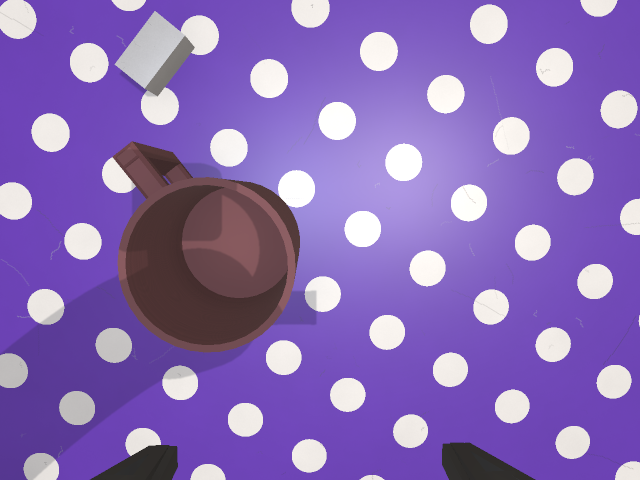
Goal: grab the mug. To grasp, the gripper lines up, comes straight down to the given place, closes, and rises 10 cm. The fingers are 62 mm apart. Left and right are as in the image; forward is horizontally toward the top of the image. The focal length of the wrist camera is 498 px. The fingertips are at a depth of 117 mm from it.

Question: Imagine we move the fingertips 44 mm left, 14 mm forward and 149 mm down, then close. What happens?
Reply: A finger hits the mug on the way in.

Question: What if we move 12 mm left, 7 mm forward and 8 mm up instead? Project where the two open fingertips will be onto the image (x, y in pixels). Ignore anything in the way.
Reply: (110, 445) and (395, 443)
